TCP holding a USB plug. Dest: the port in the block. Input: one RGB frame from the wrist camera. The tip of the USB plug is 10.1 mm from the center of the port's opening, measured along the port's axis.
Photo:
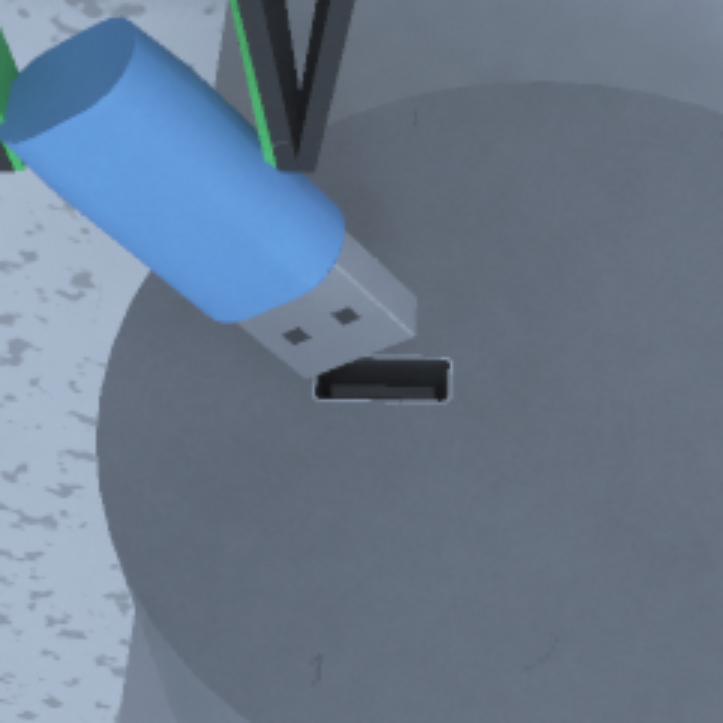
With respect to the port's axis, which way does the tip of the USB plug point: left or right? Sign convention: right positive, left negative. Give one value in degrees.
32

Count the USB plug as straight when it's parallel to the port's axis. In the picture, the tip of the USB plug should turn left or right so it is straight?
left

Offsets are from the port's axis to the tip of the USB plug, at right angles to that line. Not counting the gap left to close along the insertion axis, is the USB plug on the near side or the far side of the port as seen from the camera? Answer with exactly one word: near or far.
near

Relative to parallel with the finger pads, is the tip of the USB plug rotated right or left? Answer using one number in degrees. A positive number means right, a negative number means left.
32
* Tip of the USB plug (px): (361, 339)
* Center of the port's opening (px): (382, 379)
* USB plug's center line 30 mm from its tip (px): (129, 136)
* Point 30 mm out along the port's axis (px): (361, 153)
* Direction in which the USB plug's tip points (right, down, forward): [0.53, 0.43, 0.73]
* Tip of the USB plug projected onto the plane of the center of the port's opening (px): (368, 406)
